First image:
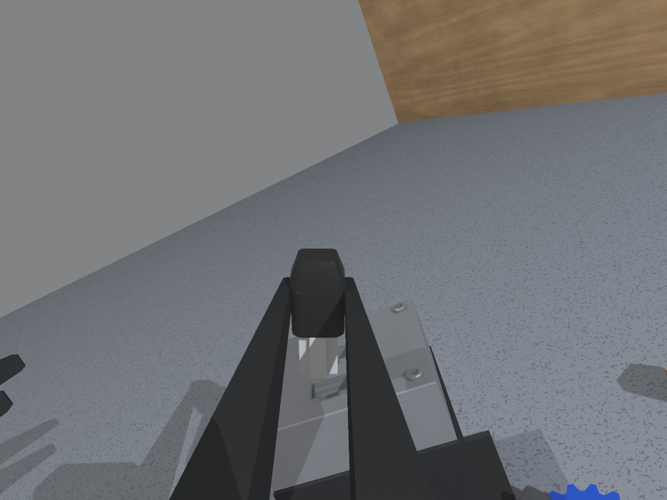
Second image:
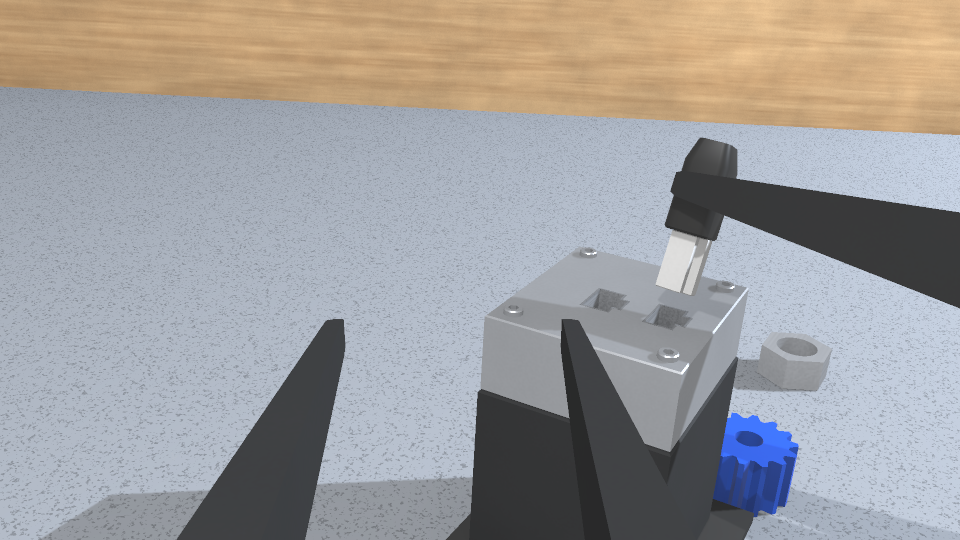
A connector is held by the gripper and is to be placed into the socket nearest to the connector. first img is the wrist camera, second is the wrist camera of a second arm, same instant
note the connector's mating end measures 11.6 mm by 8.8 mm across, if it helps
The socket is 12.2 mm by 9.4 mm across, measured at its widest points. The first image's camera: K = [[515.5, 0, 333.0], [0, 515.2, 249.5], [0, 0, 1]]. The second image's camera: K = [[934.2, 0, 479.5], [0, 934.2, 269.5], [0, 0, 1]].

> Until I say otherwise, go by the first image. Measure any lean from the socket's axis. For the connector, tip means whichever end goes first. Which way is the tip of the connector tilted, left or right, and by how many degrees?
Left, 19 degrees

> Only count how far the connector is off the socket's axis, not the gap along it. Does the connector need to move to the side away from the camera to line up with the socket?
Yes

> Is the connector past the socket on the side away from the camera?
No

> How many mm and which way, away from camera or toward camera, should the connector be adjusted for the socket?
0.8 mm away from the camera.

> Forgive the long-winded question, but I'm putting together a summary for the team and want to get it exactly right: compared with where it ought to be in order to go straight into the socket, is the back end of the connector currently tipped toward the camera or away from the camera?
Toward

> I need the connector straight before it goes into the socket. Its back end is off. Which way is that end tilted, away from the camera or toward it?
Toward the camera.

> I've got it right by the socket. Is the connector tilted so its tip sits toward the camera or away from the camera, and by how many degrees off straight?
Tip away from the camera, 10°

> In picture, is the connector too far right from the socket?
No
